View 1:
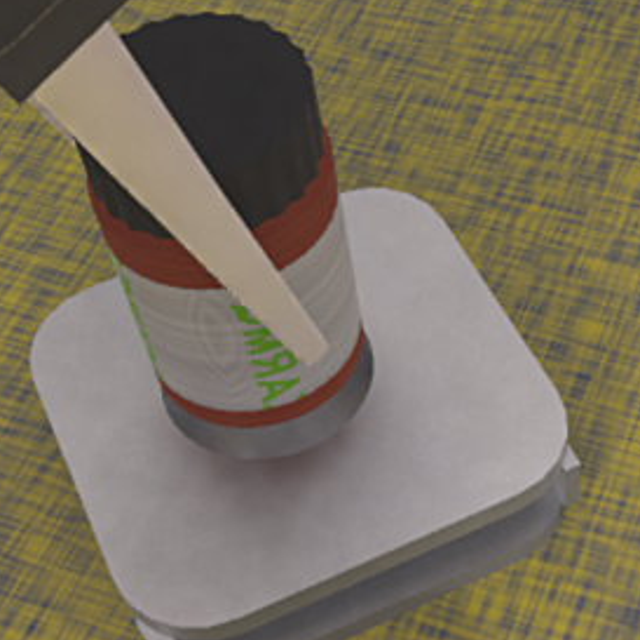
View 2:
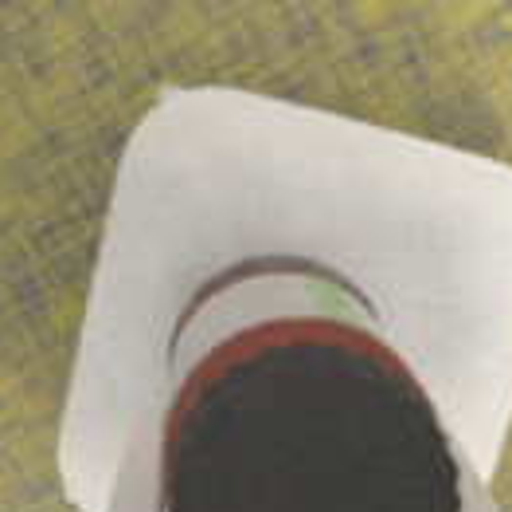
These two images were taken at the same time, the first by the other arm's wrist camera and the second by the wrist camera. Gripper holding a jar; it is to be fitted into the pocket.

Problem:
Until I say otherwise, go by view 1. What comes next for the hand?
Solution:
It's lined up and straight, so push it straight in.
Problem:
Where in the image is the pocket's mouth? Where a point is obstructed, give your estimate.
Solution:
[267, 370]
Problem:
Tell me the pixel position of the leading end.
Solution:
[260, 349]
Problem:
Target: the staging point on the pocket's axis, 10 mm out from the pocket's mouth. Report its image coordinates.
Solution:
[257, 335]
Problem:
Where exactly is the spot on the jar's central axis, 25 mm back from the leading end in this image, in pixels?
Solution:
[234, 252]
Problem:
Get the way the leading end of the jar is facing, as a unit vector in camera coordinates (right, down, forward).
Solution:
[0.03, 0.55, 0.83]
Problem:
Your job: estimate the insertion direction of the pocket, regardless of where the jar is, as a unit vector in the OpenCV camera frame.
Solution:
[0.03, 0.55, 0.83]
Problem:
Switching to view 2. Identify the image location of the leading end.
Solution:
[278, 373]
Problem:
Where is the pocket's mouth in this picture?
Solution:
[278, 363]
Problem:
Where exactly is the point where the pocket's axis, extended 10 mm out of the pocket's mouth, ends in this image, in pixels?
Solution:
[282, 380]
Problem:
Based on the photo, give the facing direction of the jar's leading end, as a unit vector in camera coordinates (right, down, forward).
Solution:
[0.01, -0.28, 0.96]
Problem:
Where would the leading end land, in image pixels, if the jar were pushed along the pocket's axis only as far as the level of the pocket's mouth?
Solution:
[275, 364]
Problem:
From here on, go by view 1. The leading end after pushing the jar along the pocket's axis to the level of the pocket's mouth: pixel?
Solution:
[266, 369]
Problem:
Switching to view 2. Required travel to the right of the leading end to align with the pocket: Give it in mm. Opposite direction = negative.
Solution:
0.4
